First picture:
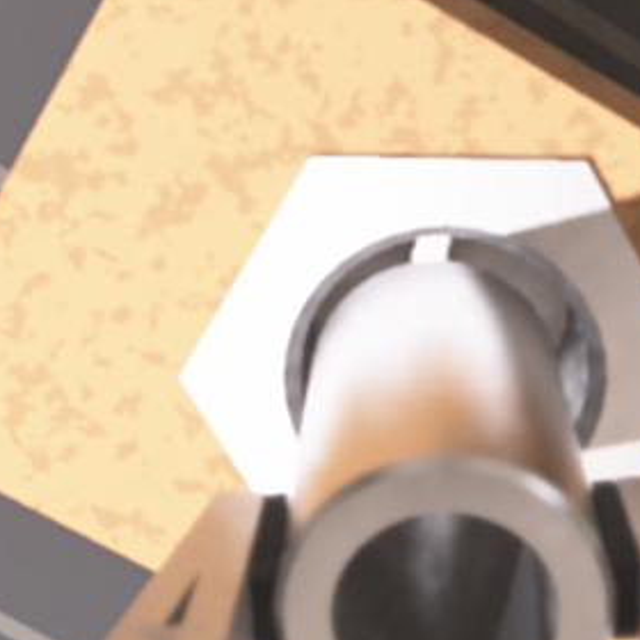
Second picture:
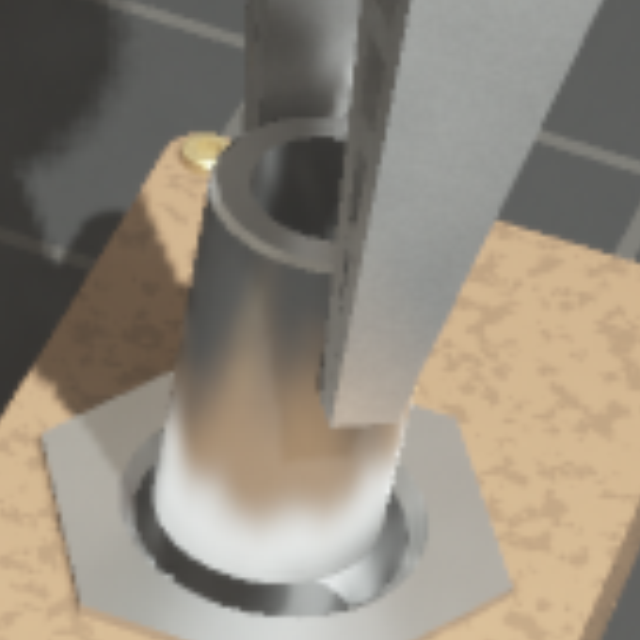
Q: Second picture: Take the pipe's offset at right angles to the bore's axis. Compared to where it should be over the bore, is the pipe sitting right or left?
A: left

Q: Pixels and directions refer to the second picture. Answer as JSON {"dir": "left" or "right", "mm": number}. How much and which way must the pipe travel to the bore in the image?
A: {"dir": "right", "mm": 0.8}

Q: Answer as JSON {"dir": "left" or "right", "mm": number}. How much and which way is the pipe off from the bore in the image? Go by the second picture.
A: {"dir": "left", "mm": 0.8}

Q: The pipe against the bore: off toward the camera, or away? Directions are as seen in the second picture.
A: toward the camera

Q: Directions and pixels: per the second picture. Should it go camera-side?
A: No.

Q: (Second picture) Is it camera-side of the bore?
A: Yes.
